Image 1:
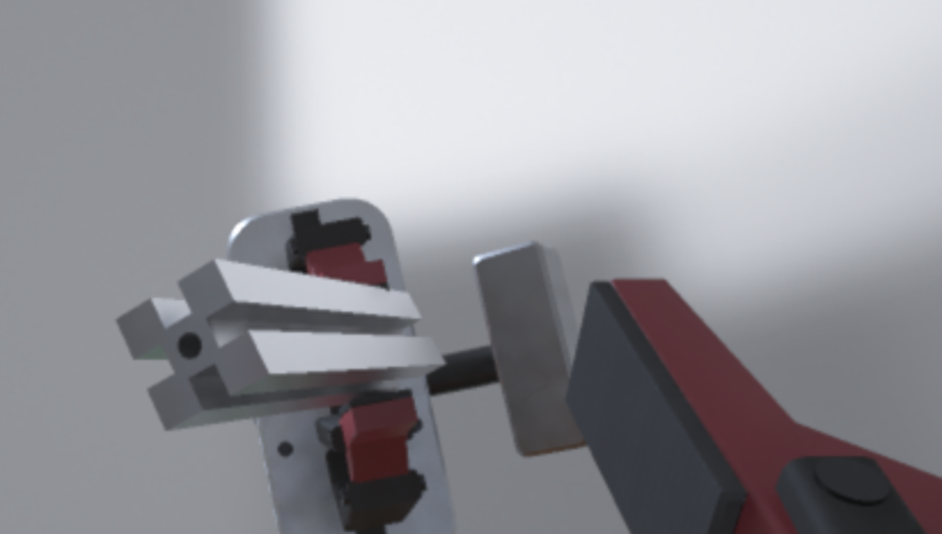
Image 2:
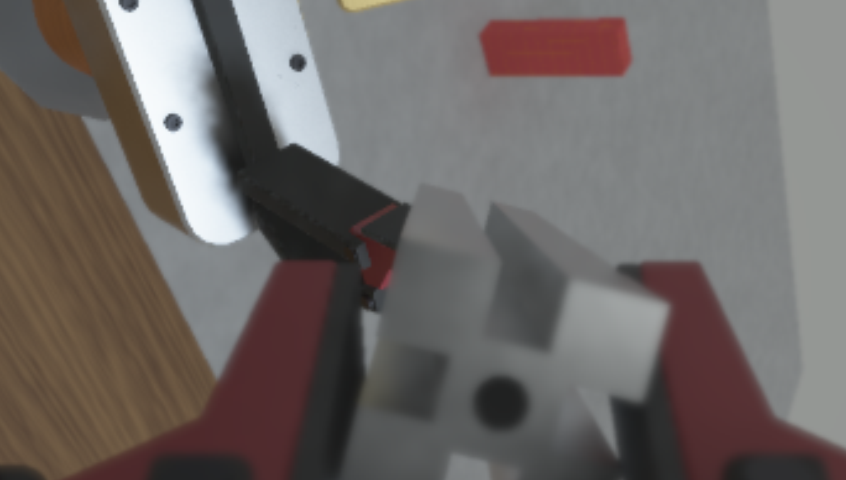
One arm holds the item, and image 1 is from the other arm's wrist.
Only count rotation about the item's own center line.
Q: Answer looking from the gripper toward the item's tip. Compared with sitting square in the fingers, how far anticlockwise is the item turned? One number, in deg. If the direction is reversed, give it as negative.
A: -14
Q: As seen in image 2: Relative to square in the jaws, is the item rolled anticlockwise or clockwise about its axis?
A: clockwise
